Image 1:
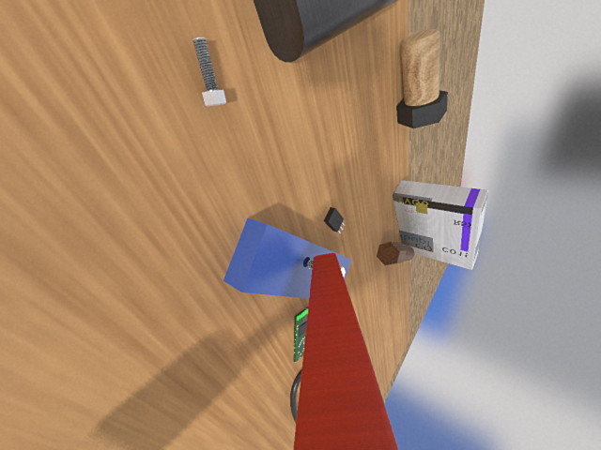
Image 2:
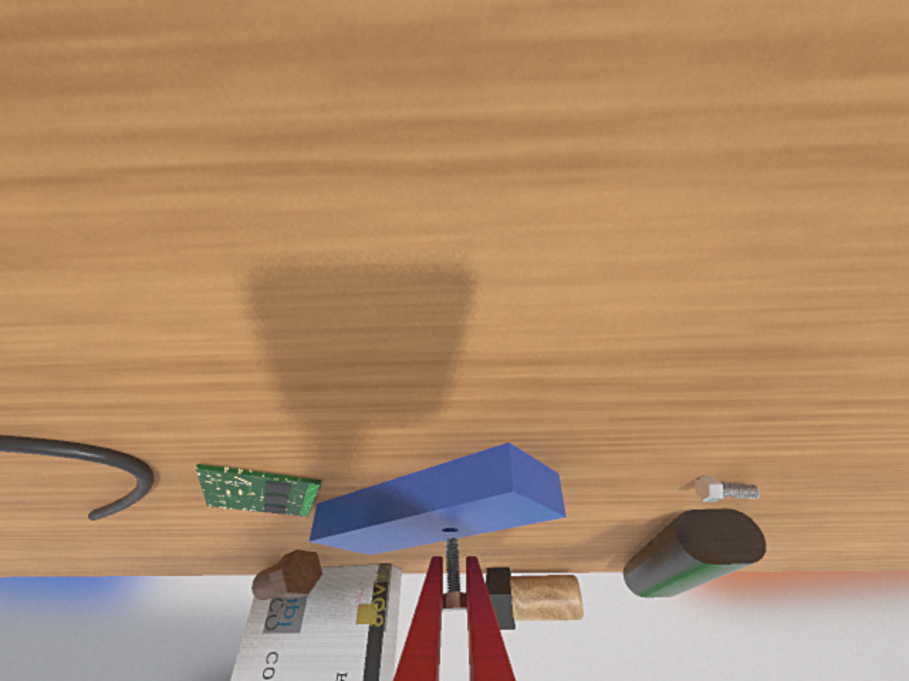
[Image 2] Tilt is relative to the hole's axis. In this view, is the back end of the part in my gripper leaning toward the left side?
No
